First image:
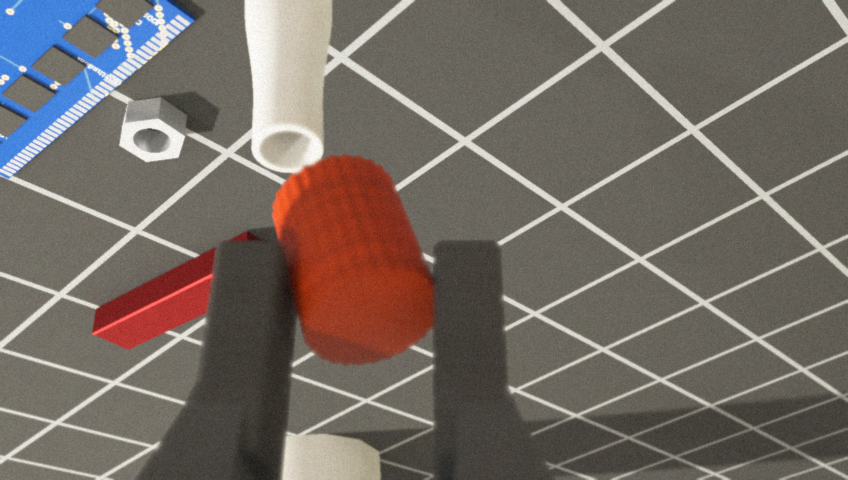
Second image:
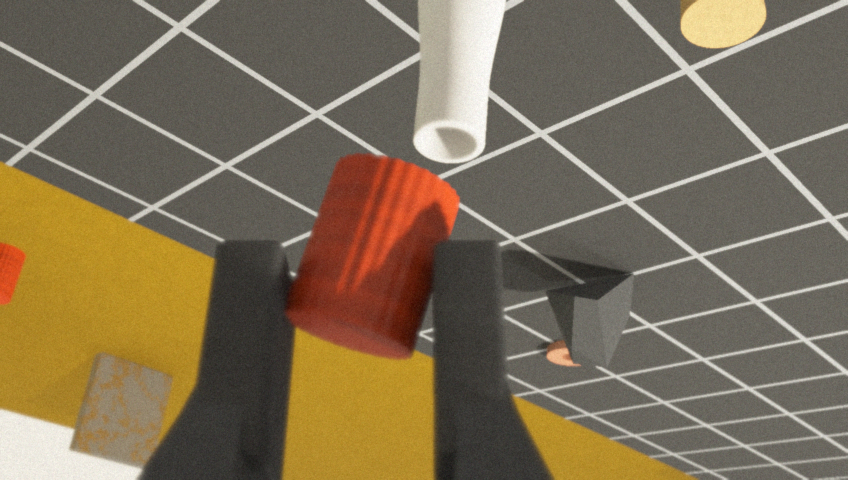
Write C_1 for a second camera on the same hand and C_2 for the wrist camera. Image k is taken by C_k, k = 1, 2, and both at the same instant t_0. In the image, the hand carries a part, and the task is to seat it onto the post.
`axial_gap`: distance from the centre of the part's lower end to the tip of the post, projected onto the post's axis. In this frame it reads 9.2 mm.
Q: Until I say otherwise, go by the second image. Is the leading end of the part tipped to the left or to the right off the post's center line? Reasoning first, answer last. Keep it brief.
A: Leading end at [397, 185]
20 mm back along its center line: [352, 318]
If it were straight, that would be at [381, 316]
The difference has a component of 29.6 px to the left
At about 7.63 px/mm, that's 29.6 / 7.63 = 3.9 mm
Its rear end leans asin(3.9 / 20) = 11° that way, so its leading end points to the right
Final answer: Right

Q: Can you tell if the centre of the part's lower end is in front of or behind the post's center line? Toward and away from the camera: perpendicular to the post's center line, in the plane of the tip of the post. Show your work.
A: The second image: leading end at [397, 185], post at [448, 143]
The first image: leading end at [335, 204], post at [288, 149]
Let g be the gap along the axis, d the offset away from the second image's camera, and s the offset to the right in the second image
s ≈ -6.7 mm
In the second image it looks 6.4 mm out along the axis: 0.82 g + 0.57 d + 0.02 s = 6.4
In the first image it looks 7.6 mm out along the axis: 0.74 g - 0.67 d + 0.05 s = 7.6
Solving: g = 9.2 mm, d = -1.7 mm
Final answer: In front

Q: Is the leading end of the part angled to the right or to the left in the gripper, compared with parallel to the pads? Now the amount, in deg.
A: Right, 17°

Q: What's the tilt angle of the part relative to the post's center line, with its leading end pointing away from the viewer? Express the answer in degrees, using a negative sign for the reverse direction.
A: -9

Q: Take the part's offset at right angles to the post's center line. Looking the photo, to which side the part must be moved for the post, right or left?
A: Right

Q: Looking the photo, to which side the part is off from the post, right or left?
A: Left
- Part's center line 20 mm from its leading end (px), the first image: [368, 305]
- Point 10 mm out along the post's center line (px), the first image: [287, 202]
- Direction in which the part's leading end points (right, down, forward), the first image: [-0.29, -0.68, 0.67]
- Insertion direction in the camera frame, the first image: [-0.09, -0.81, 0.58]
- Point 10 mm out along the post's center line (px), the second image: [443, 201]
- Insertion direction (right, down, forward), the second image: [0.09, -0.88, 0.47]
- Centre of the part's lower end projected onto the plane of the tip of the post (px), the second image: [404, 131]
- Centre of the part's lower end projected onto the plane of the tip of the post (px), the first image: [333, 156]

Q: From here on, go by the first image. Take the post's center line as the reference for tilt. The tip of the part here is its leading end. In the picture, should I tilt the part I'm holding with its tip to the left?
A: No

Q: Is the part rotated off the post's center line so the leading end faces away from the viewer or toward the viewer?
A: Away
